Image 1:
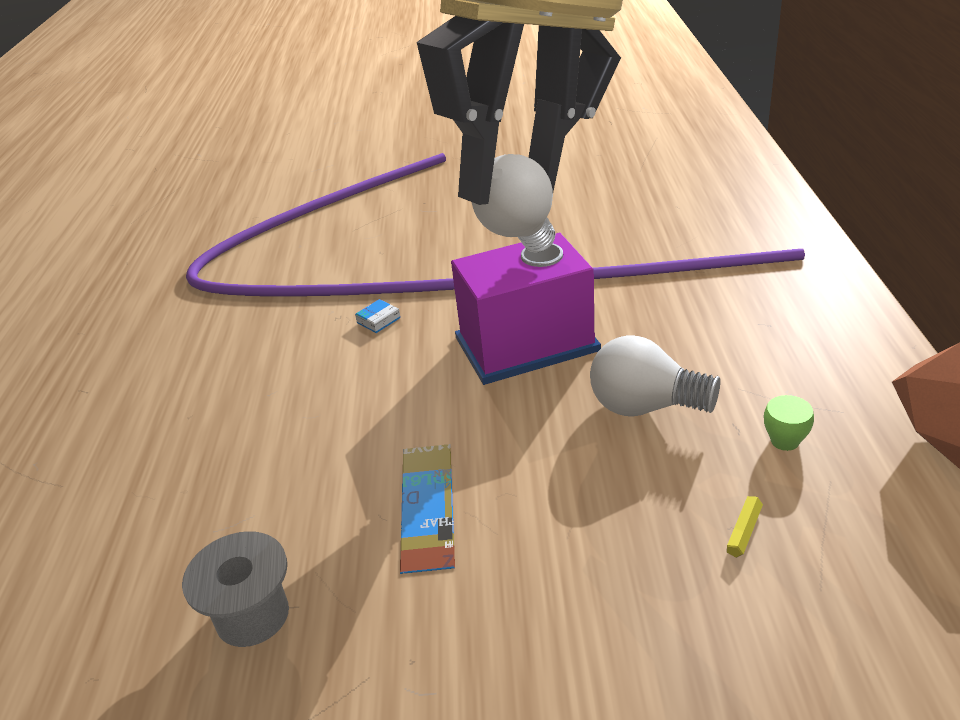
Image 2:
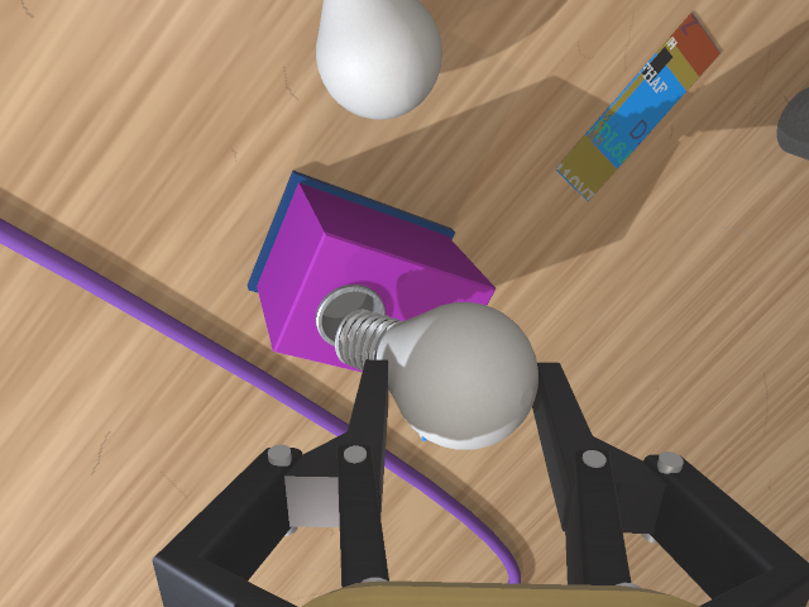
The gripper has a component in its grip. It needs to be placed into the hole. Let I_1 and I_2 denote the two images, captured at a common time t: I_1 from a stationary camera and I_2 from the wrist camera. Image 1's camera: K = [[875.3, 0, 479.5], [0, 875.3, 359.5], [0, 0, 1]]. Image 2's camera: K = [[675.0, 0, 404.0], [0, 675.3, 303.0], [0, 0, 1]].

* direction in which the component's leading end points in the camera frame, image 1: [0.38, 0.37, 0.85]
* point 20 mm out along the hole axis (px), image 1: [539, 215]
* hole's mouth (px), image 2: [351, 318]
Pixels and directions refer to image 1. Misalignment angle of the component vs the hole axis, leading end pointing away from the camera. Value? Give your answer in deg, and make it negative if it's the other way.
29
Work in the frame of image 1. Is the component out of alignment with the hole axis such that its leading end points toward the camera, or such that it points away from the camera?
away
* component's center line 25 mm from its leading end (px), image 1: [522, 211]
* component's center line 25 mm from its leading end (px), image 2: [422, 360]
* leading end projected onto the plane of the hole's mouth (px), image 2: [349, 324]
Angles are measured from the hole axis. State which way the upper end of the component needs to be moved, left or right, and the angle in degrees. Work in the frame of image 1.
Right, 17 degrees
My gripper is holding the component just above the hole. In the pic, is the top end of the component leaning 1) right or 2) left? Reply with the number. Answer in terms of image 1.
2
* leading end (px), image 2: [354, 336]
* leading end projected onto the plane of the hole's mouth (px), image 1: [540, 250]
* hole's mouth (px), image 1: [541, 252]
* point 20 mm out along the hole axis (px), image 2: [368, 354]
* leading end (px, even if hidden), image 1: [539, 238]
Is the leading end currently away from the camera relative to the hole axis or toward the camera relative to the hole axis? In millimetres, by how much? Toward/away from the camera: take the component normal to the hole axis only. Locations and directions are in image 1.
2 mm away
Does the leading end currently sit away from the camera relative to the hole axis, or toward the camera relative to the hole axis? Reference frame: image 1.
away
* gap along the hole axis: 7 mm
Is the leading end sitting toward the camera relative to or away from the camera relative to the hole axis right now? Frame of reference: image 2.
away
